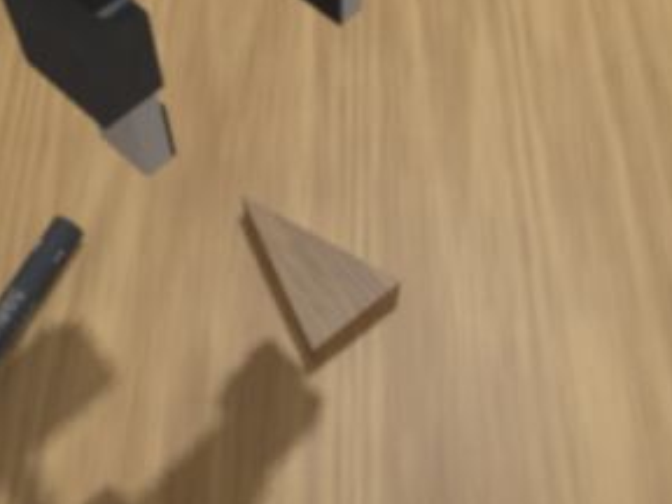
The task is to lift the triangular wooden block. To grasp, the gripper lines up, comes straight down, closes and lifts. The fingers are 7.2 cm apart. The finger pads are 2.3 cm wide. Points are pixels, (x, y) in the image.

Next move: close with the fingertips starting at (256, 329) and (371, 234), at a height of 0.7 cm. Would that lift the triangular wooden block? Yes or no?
Yes
